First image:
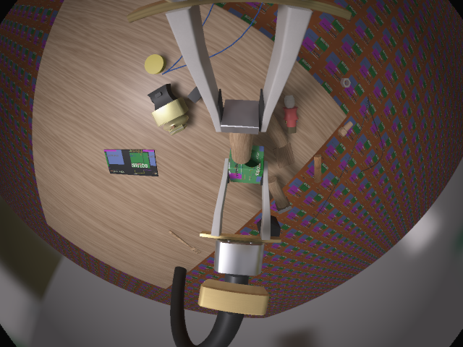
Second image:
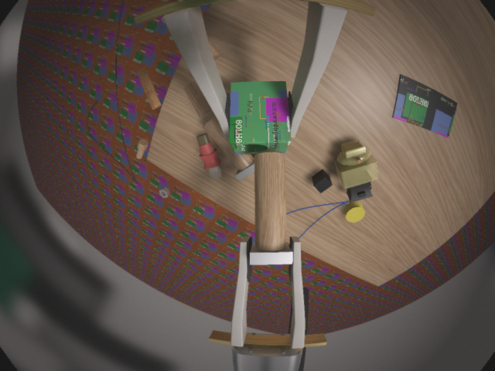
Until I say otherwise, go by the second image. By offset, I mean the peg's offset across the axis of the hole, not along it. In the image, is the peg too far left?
No
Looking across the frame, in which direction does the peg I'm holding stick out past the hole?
To the right.
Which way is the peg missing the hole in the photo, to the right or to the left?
It's missing it to the right.
